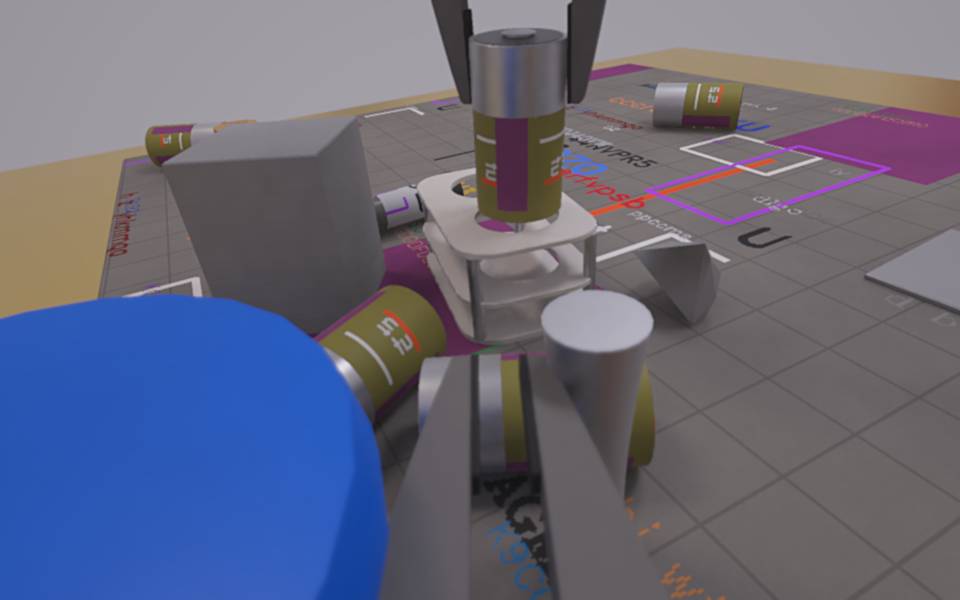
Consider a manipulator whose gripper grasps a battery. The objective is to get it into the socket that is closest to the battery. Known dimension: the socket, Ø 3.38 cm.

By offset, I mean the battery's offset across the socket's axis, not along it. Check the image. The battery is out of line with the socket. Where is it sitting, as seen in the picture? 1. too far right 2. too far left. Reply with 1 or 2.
1
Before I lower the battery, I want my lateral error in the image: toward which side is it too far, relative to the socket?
The right.
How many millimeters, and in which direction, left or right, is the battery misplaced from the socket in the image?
1.2 mm, right
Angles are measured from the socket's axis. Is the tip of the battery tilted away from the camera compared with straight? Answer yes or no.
yes
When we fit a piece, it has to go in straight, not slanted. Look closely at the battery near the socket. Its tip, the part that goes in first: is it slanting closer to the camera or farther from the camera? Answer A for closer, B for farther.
B
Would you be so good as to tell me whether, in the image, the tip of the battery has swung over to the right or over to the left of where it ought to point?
It has swung 2.1° over to the left.
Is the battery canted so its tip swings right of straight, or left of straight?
Left
